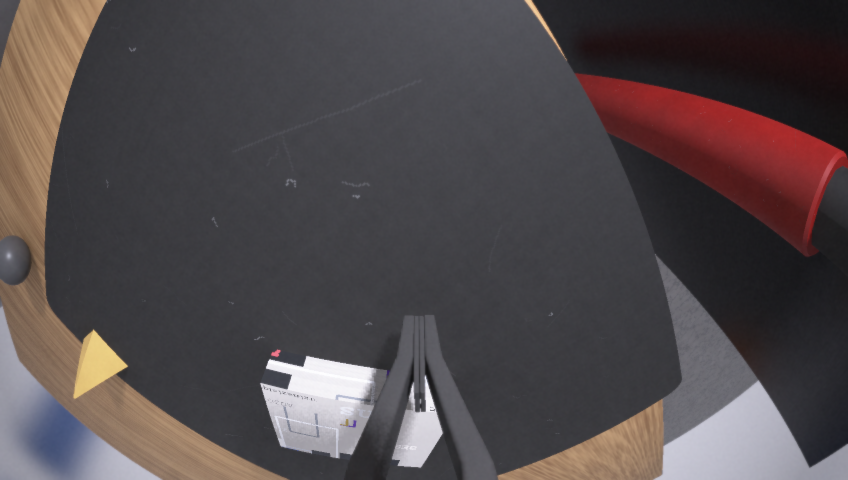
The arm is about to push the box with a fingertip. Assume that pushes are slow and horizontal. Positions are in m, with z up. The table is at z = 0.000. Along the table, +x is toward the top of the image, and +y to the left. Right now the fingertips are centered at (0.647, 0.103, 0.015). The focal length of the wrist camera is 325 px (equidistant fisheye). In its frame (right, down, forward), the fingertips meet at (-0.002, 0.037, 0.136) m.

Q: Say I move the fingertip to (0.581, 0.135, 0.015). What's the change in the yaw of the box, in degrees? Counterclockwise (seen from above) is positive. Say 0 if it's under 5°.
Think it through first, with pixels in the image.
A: The push goes from (419, 327) to (365, 405).
In the image, it goes mostly down.
The center of mass is at (354, 420).
The push's line passes through the center of mass.
Pushing down, through the center of mass, slides it with almost no turn.
Answer: 0

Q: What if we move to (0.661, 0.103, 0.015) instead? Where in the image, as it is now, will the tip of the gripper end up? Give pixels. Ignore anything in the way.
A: (419, 304)

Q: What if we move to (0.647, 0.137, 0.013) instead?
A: (341, 323)

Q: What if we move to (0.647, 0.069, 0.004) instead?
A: (493, 309)
